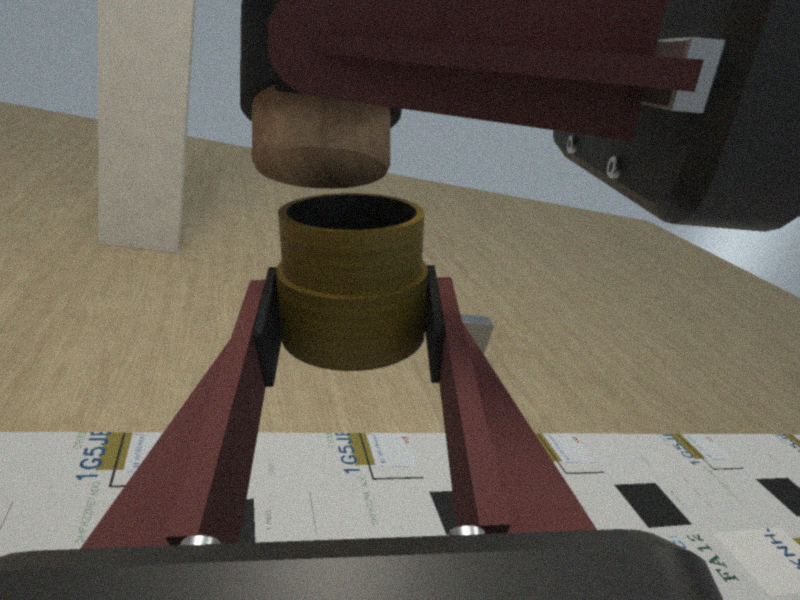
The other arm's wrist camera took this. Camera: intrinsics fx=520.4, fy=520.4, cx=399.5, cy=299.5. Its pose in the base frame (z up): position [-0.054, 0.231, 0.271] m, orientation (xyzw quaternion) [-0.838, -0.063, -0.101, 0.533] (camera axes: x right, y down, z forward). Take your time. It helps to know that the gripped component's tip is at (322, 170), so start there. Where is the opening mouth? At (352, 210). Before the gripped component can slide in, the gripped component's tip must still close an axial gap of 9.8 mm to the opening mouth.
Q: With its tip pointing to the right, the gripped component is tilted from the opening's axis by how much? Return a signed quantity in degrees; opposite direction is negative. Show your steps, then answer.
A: Tip at (322, 170)
10 mm back along its center line: (322, 126)
If it were straight, that would be at (320, 122)
The difference has a component of 1.1 px to the right
At about 4.66 px/mm, that's 1.1 / 4.66 = 0.2 mm
Its back end leans asin(0.2 / 10) = 1° that way, so its tip points to the left
Final answer: -1
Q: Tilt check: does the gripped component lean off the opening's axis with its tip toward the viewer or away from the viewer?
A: toward
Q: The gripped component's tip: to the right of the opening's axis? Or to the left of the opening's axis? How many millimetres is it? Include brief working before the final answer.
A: Tip at (322, 170), opening at (352, 210)
Gap along the axis ≈ 9.8 mm
Pushed straight in, it lands at (324, 213)
Its miss has a component of 28.1 px to the left
Scale that way ≈ 4.35 px/mm
Offset = 28.1 / 4.35 = 6.5 mm
Final answer: 6.5 mm left
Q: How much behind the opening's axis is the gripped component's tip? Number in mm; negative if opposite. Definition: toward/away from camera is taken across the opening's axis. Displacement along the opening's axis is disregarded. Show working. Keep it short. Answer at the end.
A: Tip at (322, 170), opening at (352, 210)
Gap along the axis ≈ 9.8 mm
Pushed straight in, it lands at (324, 213)
Its miss has a component of 3.0 px toward the viewer
Scale that way ≈ 1.18 px/mm
Offset = 3.0 / 1.18 = 2.5 mm
Final answer: -2.5
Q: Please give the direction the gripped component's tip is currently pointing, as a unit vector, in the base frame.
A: [0.22, -0.49, -0.85]
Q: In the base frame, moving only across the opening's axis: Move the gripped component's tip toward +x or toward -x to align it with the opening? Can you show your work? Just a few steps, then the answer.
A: Move to the right ≈ 6.5 mm, along [0.97, 0.11, 0.21]
Move away from the viewer ≈ 2.6 mm, along [-0.11, 0.99, -0.02]
x: 6.5 × 0.97 + 2.6 × -0.11 = 6.0 mm
Final answer: +x
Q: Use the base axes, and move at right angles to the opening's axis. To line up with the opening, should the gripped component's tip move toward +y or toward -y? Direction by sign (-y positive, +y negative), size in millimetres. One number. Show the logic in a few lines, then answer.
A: Move to the right ≈ 6.5 mm, along [0.97, 0.11, 0.21]
Move away from the viewer ≈ 2.6 mm, along [-0.11, 0.99, -0.02]
y: 6.5 × 0.11 + 2.6 × 0.99 = 3.3 mm
Final answer: -3.3
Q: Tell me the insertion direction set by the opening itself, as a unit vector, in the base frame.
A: [0.21, 0.00, -0.98]
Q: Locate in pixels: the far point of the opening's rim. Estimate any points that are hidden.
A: (350, 194)
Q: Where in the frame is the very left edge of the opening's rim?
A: (286, 210)
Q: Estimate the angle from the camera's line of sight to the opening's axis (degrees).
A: 75
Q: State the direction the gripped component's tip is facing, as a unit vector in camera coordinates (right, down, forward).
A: [0.01, 1.00, -0.07]
